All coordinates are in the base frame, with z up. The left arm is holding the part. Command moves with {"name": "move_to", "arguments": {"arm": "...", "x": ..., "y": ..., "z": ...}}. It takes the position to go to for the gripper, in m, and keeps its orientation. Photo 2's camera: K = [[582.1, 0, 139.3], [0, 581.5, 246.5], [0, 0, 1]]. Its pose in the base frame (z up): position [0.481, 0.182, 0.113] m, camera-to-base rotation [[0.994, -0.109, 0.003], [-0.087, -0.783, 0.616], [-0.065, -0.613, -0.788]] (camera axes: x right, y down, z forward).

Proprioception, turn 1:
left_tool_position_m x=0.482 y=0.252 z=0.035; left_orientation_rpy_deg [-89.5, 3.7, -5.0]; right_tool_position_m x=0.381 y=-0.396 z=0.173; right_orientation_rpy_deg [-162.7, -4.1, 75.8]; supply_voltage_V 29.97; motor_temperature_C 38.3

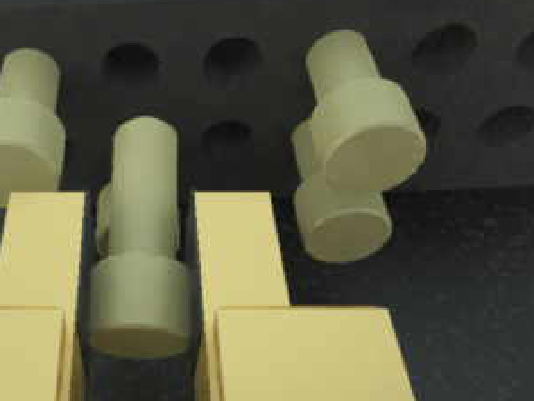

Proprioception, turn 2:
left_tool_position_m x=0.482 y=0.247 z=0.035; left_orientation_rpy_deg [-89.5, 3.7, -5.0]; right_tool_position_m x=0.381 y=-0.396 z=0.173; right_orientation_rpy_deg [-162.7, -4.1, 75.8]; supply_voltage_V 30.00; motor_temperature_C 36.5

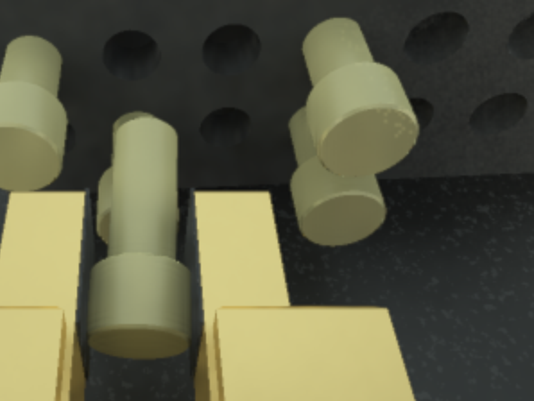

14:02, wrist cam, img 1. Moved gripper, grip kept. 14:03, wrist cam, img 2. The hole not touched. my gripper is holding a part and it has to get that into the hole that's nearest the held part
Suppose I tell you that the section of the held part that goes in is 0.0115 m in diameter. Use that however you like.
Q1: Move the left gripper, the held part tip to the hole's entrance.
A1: {"name": "move_to", "arguments": {"arm": "left", "x": 0.481, "y": 0.267, "z": 0.038}}
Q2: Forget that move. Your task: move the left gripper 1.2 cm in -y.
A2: {"name": "move_to", "arguments": {"arm": "left", "x": 0.482, "y": 0.235, "z": 0.035}}
